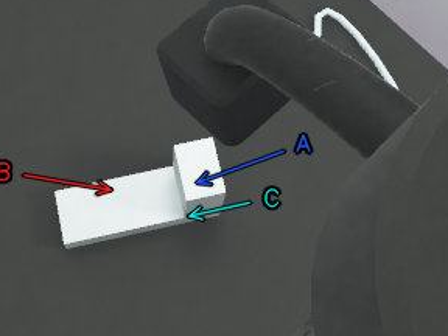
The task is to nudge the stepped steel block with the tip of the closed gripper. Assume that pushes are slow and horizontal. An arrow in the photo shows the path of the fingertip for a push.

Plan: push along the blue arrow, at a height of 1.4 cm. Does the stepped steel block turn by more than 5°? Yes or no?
No
